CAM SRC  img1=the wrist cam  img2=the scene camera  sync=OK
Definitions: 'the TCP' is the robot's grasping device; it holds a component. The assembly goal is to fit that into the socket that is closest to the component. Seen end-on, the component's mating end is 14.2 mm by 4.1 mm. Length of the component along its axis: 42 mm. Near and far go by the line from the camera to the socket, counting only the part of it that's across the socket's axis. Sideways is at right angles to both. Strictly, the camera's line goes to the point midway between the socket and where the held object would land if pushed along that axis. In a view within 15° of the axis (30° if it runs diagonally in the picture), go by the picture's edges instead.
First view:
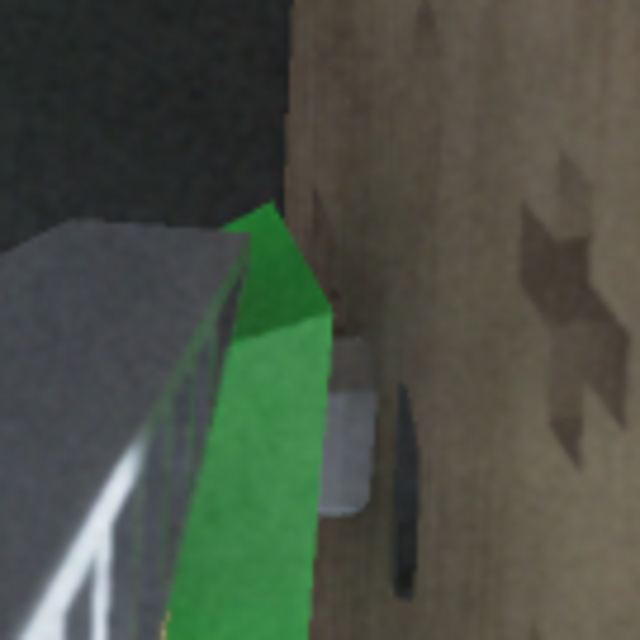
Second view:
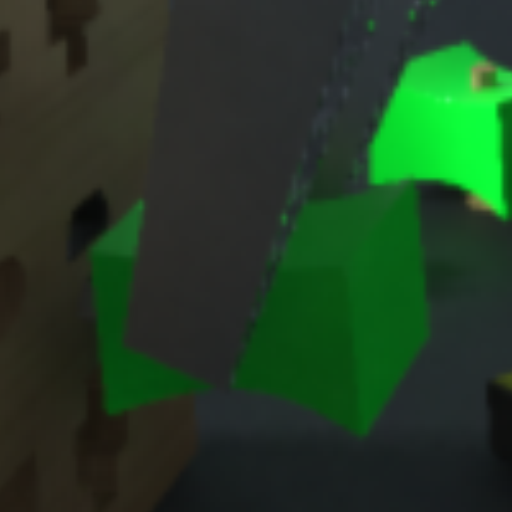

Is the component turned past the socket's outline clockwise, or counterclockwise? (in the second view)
counterclockwise

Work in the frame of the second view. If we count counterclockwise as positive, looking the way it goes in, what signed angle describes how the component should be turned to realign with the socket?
-3.8°

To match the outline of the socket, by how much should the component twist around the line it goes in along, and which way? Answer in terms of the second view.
Clockwise, 3.8°.

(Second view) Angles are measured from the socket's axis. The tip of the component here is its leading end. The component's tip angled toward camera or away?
away

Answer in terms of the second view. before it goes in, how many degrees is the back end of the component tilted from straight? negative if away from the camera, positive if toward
+3.0°

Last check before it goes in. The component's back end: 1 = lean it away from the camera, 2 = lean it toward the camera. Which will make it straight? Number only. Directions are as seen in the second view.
1

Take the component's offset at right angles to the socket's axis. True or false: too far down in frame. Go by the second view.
True

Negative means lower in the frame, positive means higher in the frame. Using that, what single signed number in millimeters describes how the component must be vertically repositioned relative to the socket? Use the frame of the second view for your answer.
+8.0 mm

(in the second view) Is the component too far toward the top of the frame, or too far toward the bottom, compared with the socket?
Too far toward the bottom
